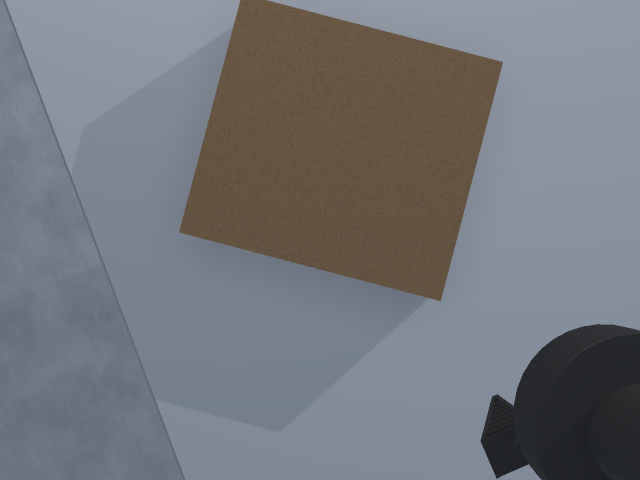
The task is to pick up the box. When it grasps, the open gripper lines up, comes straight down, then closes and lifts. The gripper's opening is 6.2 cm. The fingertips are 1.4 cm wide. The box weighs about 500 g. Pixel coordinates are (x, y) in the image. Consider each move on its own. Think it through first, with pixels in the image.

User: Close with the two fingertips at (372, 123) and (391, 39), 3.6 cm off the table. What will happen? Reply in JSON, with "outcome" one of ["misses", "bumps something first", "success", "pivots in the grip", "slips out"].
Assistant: Way in: a finger hits the box at (363, 121).
Answer: {"outcome": "bumps something first"}

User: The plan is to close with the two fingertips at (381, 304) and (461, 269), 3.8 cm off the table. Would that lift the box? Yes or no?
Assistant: Way in: clear.
The fingers overlap it by 2.4 cm from their tips.
They meet a corner or a slope.
That's too steep for friction to hold.
Answer: No
